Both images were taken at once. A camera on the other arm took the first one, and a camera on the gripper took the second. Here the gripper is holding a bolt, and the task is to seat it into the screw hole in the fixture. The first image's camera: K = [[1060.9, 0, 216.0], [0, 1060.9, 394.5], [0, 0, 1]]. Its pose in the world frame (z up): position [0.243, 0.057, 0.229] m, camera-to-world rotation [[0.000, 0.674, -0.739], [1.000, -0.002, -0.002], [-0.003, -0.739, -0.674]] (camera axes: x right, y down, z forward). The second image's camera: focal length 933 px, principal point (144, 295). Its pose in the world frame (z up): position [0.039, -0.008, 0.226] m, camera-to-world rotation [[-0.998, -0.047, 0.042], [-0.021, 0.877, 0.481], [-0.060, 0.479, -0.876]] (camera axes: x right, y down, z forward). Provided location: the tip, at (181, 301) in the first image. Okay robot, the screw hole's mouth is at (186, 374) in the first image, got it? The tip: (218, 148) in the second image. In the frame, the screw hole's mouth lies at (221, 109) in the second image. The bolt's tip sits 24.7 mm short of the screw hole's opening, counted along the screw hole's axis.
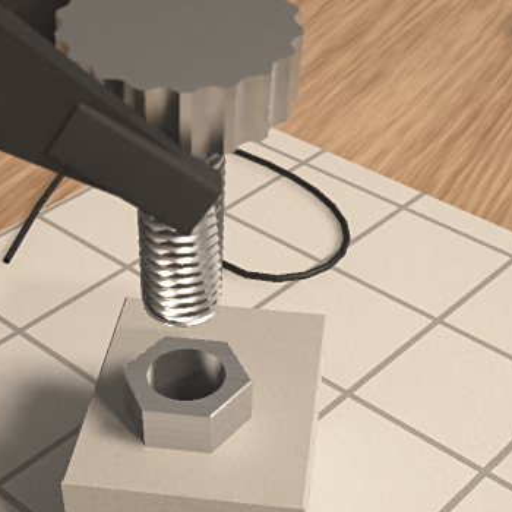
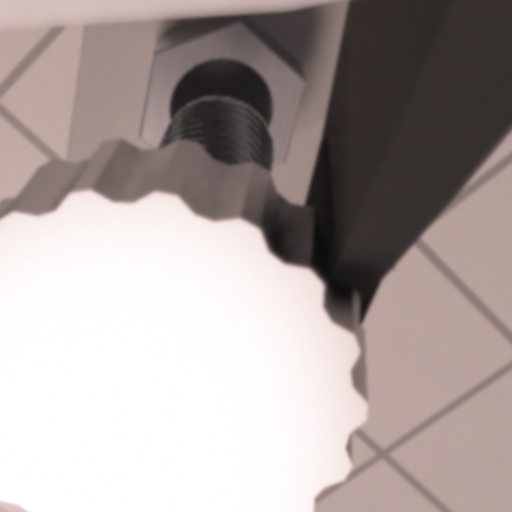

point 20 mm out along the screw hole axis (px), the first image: (184, 314)
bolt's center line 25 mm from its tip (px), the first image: (180, 222)
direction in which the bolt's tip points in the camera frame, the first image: [-0.02, 0.65, 0.76]
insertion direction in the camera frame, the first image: [0.00, 0.74, 0.67]
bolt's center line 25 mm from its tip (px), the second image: (199, 206)
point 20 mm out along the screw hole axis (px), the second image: (222, 143)
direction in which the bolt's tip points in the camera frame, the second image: [0.18, -0.49, 0.85]
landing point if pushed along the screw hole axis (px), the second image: (217, 106)
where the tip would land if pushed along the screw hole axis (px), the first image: (183, 376)
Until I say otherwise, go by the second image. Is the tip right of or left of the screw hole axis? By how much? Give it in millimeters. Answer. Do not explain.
1 mm left
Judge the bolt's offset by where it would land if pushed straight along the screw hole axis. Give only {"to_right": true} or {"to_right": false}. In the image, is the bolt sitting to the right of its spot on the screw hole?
{"to_right": false}
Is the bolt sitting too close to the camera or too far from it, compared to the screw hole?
Too close
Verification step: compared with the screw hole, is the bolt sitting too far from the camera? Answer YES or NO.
NO
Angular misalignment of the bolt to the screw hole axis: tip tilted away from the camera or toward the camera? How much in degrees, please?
1° toward
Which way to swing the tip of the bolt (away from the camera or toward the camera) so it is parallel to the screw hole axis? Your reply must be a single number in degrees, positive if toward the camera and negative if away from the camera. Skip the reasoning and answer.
-1
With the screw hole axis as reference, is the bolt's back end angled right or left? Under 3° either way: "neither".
left
